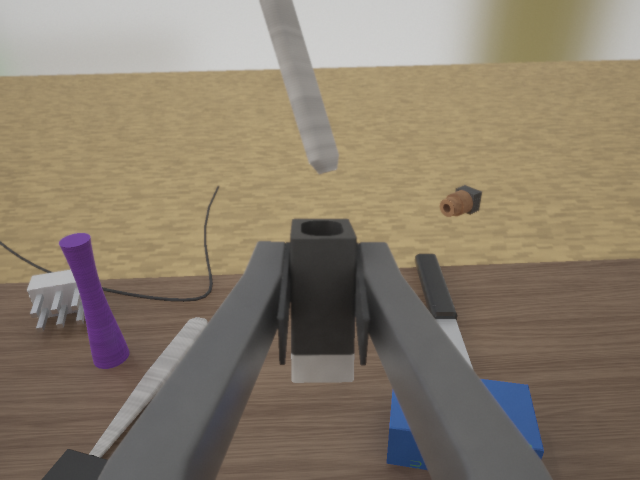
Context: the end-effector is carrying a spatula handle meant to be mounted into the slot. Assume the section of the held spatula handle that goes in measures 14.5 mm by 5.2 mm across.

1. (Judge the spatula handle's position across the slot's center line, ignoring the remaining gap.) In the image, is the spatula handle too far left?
No

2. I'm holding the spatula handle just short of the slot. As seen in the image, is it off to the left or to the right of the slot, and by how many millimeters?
To the right, 1.8 mm

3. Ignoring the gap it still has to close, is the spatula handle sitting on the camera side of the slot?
Yes

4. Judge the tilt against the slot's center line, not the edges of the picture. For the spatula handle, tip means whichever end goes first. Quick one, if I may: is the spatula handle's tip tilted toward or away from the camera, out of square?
Toward

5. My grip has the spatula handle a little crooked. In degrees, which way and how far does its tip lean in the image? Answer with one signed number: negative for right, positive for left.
-17°

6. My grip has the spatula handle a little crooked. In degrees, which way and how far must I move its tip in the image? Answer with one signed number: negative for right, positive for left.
17°

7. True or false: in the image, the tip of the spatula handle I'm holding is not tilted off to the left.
True
